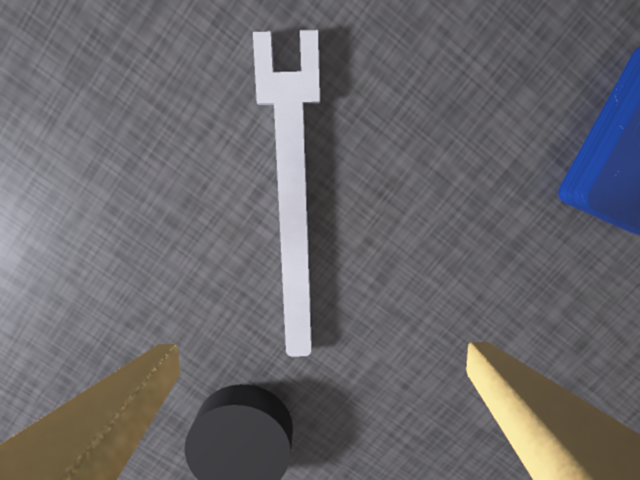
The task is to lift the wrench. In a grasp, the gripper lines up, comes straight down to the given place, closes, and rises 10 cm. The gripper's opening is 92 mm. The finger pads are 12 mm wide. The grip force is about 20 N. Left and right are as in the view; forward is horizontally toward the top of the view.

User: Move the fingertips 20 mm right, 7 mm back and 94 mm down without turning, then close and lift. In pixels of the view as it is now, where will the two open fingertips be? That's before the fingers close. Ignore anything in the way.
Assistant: [274, 285] and [442, 283]

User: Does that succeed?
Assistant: No.

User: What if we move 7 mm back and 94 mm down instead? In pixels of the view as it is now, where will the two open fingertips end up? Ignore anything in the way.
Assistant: [238, 285] and [406, 284]
